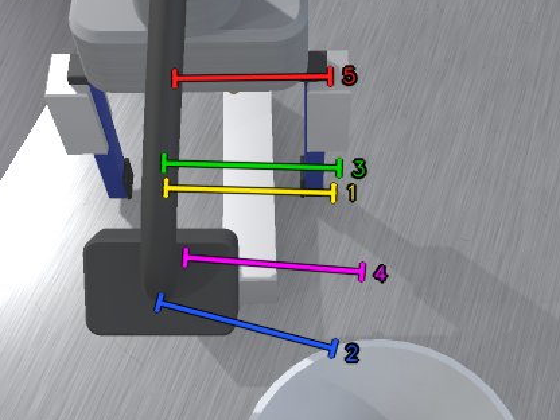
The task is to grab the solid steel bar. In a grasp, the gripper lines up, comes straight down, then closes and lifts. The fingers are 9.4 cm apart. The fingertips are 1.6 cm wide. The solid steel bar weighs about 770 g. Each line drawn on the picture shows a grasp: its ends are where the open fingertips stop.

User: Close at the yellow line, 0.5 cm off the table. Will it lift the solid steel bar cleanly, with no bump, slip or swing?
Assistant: Yes.
